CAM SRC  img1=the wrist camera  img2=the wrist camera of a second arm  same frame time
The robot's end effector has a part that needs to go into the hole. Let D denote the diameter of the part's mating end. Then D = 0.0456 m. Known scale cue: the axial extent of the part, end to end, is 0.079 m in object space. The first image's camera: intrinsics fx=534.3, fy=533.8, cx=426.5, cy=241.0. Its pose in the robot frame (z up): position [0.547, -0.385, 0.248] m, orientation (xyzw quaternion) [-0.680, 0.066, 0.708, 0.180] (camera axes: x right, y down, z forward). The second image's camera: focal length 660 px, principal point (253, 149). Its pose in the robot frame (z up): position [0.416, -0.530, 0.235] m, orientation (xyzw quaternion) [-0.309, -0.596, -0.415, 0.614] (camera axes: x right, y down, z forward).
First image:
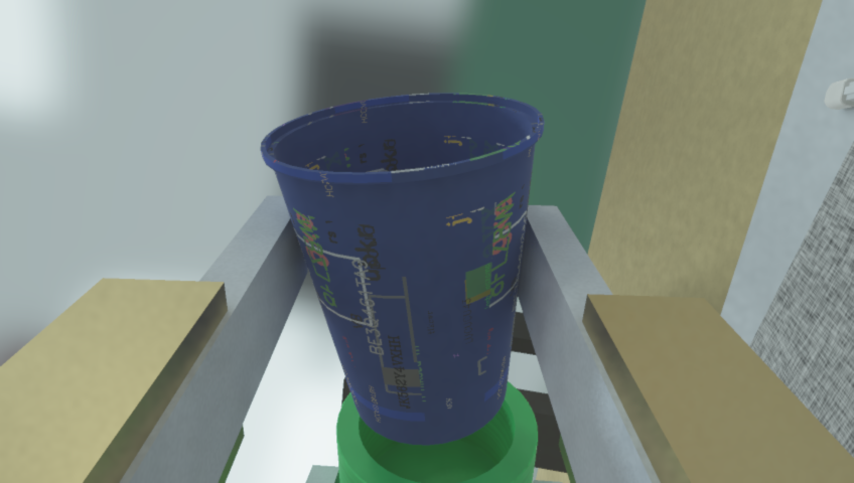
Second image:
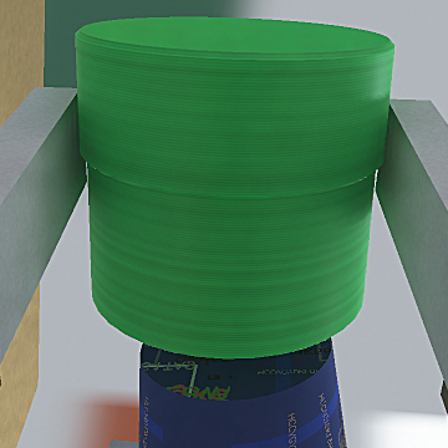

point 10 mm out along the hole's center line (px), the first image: (437, 394)
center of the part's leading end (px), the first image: (429, 384)
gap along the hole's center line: 15.2 mm
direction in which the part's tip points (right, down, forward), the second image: [-0.05, -0.97, -0.24]
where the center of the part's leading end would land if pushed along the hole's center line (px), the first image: (429, 422)
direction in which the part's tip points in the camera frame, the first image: [0.08, 0.88, 0.46]
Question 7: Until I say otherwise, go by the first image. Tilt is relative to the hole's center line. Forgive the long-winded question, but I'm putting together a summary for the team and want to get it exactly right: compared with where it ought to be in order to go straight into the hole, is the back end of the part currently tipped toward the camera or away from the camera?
Toward
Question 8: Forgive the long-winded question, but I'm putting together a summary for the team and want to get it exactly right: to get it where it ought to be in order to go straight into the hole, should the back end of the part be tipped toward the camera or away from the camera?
Away
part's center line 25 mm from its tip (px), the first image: (422, 316)
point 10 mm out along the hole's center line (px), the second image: (227, 319)
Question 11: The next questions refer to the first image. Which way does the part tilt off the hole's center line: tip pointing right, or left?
right
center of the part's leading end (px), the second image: (236, 342)
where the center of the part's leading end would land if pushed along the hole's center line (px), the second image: (238, 285)
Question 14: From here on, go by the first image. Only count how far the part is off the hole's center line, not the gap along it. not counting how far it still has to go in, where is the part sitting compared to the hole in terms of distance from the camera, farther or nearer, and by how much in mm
nearer, 1.5 mm
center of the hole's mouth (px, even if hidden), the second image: (228, 281)
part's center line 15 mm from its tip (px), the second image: (239, 398)
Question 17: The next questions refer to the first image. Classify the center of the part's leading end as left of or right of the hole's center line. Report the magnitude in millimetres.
2.2 mm left
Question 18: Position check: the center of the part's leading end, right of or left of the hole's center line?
left
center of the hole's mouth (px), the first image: (436, 419)
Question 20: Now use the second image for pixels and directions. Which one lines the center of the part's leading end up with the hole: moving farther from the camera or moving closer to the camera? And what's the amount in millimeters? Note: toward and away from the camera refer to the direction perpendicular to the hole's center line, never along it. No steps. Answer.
1.7 mm farther
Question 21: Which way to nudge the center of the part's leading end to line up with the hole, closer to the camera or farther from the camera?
farther
